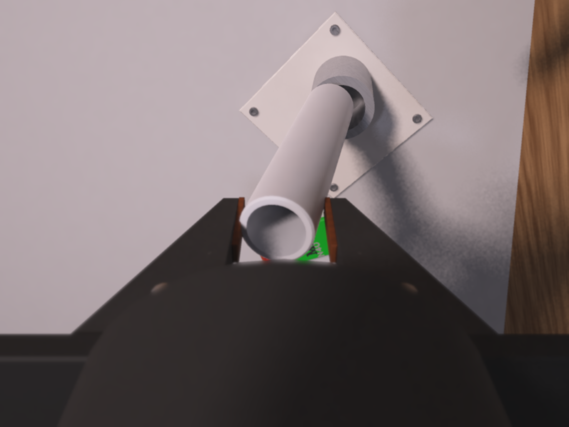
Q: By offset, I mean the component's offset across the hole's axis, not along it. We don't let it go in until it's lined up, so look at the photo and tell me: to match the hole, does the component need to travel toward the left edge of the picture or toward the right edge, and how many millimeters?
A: Toward the right edge, 4.8 mm
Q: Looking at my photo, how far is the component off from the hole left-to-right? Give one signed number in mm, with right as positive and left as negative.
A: -4.8 mm
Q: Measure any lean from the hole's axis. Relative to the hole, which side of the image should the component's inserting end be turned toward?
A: Left
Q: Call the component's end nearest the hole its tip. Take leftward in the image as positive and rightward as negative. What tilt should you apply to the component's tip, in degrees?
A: 6°
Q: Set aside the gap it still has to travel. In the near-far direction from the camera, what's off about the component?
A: It's too near the camera.
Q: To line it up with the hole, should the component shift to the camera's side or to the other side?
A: the other side
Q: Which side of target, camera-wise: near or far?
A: Near.
